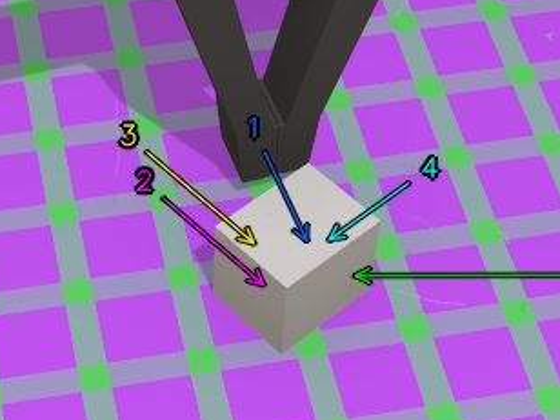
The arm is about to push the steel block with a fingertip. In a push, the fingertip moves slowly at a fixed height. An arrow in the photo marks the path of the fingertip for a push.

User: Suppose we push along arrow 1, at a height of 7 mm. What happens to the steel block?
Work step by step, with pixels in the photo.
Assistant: The push goes from [264, 151] to [306, 240].
In the photo, it goes mostly down.
The center of mass is at [294, 258]. Projected to the push's height, it's at [293, 271].
The push's line passes right of the center of mass.
Pushing down, right of the center of mass, turns it clockwise.
Answer: It slides, and turns clockwise by about 25° (seen from above).
